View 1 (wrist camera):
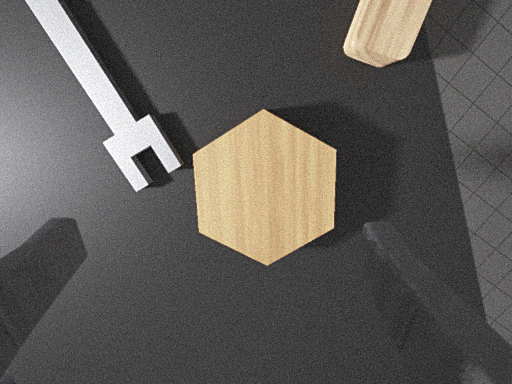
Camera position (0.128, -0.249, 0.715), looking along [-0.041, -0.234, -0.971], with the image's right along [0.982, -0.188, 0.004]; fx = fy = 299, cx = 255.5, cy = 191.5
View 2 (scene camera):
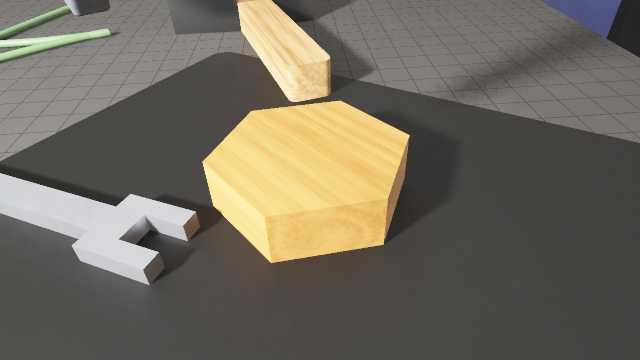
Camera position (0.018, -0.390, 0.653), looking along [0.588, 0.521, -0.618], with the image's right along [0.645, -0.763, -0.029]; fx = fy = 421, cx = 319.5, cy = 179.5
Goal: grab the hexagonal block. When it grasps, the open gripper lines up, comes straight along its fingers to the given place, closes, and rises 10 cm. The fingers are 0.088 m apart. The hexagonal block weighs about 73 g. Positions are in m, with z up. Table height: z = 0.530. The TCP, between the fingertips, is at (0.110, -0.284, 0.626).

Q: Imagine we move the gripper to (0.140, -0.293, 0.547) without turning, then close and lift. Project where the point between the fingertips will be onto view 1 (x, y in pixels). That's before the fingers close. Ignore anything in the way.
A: (290, 192)

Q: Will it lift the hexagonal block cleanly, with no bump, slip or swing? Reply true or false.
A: false

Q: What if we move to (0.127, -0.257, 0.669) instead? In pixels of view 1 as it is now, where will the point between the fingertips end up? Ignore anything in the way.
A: (262, 171)

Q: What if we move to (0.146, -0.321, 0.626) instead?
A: (347, 320)
